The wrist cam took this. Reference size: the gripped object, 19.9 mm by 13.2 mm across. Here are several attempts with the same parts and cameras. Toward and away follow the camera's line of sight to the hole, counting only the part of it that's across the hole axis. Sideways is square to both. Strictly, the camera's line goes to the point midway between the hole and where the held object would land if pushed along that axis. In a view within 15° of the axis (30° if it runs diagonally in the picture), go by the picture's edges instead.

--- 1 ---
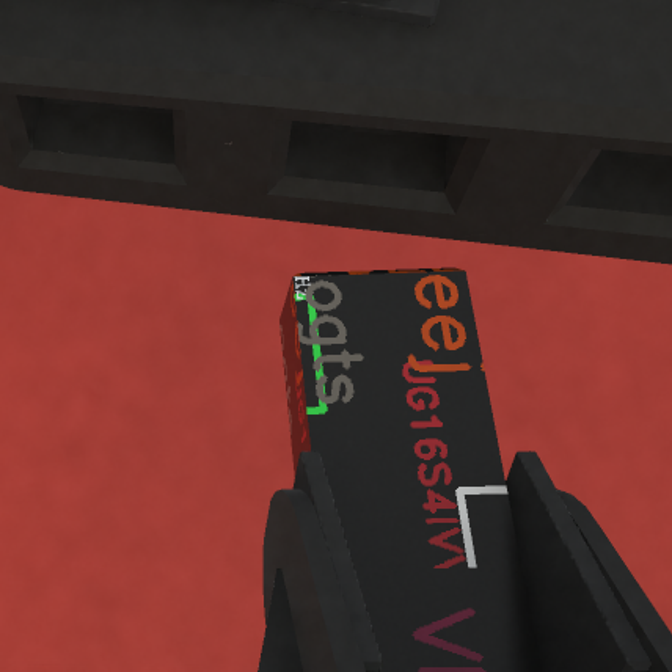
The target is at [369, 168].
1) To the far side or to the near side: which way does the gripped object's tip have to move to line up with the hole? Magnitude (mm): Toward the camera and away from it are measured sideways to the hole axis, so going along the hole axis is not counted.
near side, 2.5 mm

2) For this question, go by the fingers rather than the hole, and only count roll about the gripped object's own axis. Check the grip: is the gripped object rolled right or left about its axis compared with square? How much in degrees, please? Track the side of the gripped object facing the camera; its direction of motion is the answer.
left, 4.6°

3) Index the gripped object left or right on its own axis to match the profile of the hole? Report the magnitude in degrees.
left, 2.8°

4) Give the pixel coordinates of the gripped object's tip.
[366, 290]

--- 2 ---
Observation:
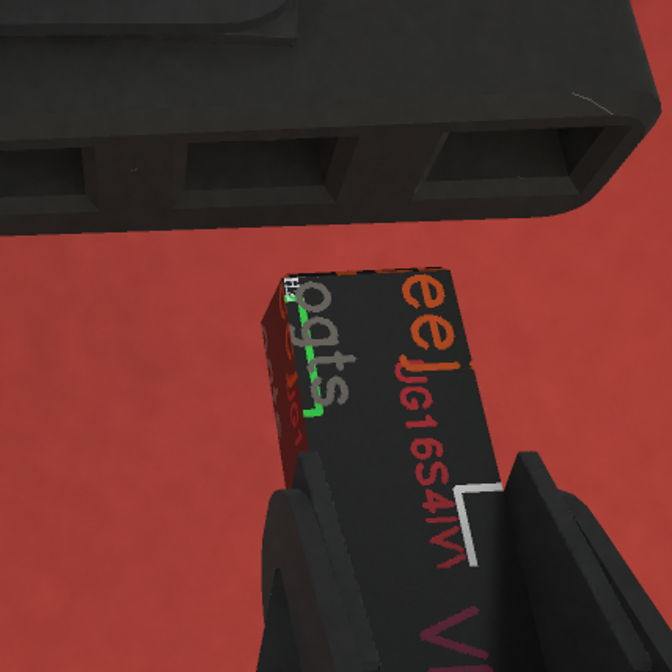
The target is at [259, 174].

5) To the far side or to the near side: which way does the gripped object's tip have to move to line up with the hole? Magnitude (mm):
far side, 9.6 mm

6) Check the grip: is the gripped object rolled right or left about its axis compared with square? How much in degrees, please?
0.0°

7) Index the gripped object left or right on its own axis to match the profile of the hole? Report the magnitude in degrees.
left, 4.2°

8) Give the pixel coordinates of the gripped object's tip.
[349, 290]

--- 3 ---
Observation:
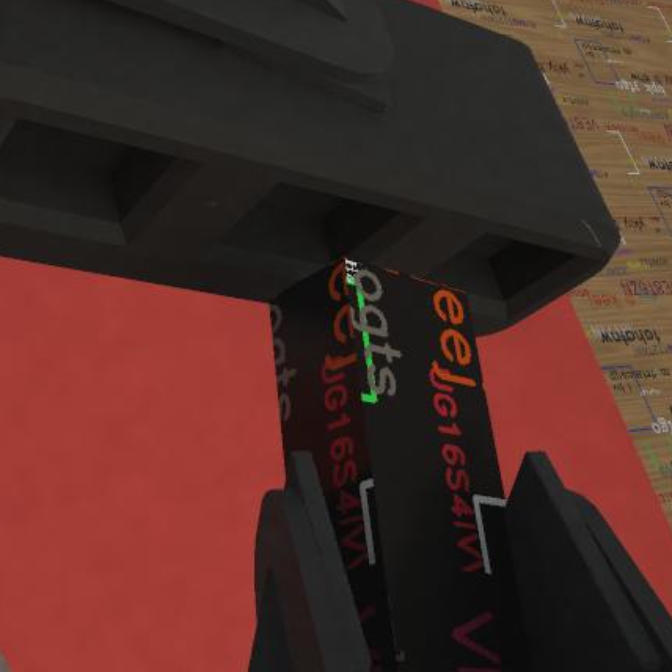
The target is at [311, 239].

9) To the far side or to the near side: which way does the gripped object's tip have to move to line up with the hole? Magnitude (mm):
far side, 3.9 mm

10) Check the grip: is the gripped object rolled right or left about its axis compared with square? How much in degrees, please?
right, 28.4°

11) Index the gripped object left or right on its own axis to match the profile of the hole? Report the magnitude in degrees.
left, 1.3°

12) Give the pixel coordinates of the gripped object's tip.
[366, 290]

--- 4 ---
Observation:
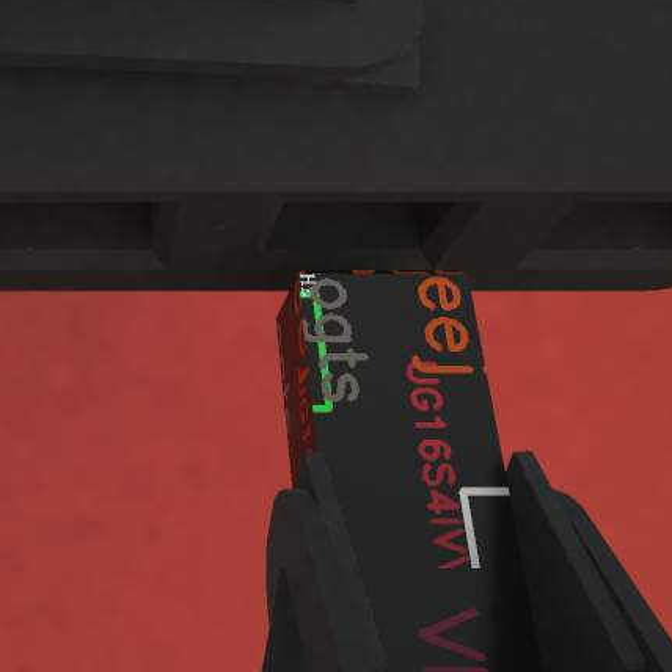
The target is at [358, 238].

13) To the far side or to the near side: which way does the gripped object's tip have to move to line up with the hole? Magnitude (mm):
0.0 mm

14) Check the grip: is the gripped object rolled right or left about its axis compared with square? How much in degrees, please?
0.0°

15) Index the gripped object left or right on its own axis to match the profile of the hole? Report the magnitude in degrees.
0.0°

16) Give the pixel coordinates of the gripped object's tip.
[366, 290]

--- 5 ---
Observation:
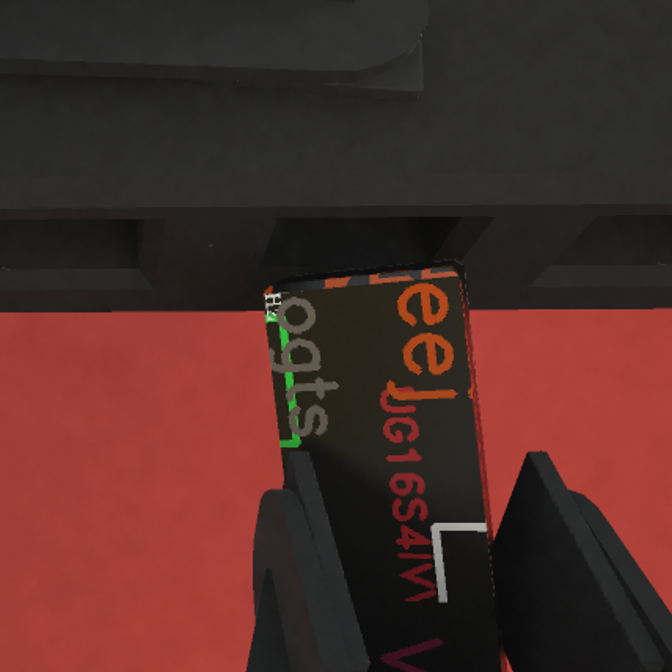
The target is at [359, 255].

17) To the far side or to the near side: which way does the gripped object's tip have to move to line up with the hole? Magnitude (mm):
far side, 5.9 mm

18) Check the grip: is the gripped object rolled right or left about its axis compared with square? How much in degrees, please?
left, 24.2°

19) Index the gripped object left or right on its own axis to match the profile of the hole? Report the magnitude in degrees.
right, 25.3°

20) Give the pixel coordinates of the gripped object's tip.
[364, 271]
